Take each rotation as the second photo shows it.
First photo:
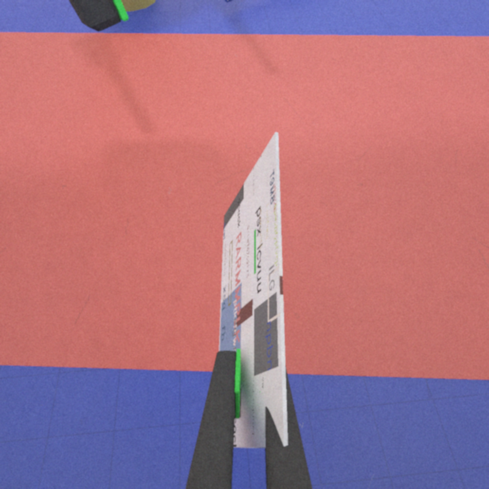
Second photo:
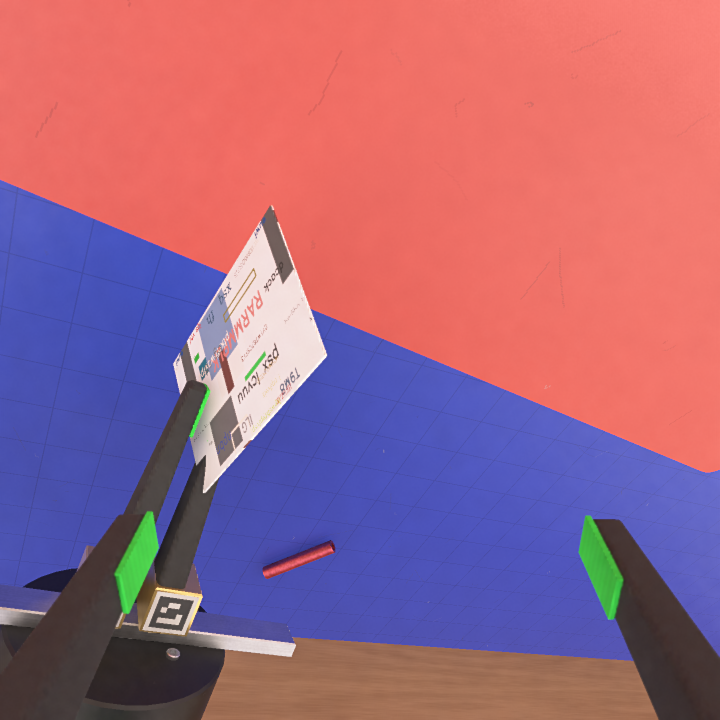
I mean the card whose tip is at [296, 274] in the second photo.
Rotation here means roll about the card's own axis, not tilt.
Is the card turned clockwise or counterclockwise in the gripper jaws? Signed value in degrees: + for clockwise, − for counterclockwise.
-20
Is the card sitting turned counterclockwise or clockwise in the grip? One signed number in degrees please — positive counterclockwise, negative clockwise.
20
